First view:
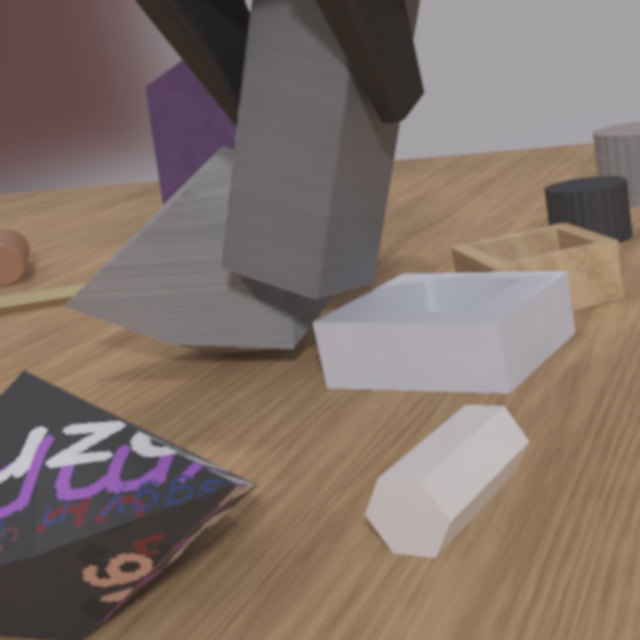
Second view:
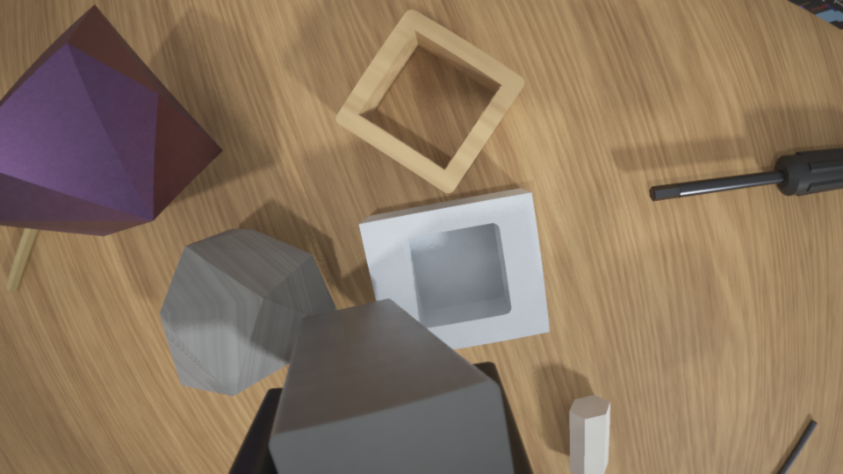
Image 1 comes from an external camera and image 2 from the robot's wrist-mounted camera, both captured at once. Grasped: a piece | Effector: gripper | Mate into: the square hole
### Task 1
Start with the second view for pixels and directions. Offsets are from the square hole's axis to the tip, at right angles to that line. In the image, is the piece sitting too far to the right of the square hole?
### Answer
No

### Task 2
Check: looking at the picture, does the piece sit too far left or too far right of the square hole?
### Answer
Too far left

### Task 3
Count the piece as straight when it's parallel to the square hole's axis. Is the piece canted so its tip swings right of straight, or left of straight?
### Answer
Left

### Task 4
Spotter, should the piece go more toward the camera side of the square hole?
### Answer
Yes

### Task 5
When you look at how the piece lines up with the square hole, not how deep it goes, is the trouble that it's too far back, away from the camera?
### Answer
Yes

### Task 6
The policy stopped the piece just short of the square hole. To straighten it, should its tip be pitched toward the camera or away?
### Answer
Its tip should be pitched toward the camera.

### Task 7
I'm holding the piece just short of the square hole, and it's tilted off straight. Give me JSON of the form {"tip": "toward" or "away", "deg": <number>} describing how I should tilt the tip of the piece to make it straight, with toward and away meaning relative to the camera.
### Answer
{"tip": "toward", "deg": 14.6}

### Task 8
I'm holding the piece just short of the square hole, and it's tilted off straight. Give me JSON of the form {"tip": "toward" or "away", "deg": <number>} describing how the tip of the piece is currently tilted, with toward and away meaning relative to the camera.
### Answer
{"tip": "away", "deg": 14.6}
